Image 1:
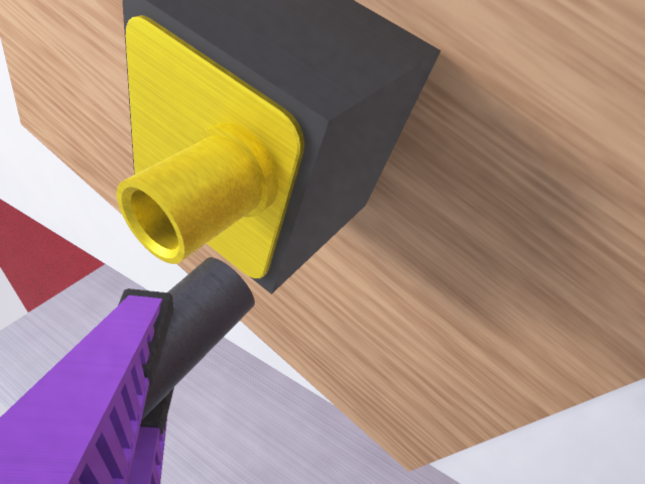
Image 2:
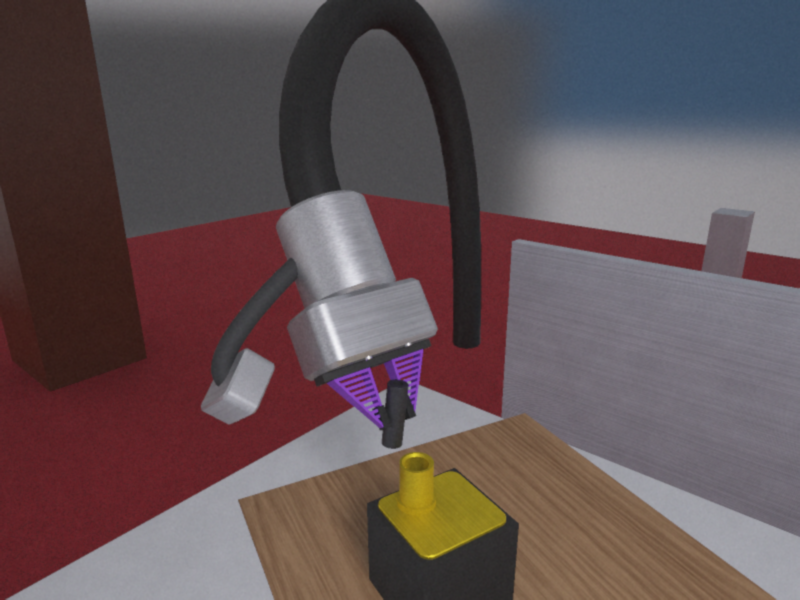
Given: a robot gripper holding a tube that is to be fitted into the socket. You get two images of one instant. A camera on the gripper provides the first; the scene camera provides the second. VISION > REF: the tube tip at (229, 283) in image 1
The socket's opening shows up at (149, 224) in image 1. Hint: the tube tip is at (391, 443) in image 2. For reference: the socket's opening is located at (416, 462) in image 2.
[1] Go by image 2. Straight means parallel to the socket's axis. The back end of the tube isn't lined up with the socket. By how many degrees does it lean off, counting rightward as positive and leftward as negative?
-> +6°
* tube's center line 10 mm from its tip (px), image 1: (196, 314)
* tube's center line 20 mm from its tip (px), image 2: (394, 418)
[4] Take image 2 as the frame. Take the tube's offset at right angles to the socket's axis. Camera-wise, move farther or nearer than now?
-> Nearer
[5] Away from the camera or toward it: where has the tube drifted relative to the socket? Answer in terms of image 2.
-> Away from it
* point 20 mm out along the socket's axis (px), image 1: (74, 269)
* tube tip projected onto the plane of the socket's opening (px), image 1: (232, 280)
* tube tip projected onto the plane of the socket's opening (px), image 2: (391, 444)
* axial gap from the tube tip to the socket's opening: 1 mm
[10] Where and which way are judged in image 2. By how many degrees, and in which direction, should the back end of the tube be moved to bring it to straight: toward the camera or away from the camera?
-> 4°, toward the camera
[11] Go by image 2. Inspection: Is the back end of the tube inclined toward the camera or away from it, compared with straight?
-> The back end is inclined 4° away from the camera.
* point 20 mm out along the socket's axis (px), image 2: (416, 436)
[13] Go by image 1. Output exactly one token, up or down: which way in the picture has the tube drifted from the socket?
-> down
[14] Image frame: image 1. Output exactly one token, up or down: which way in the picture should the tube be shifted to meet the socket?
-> up
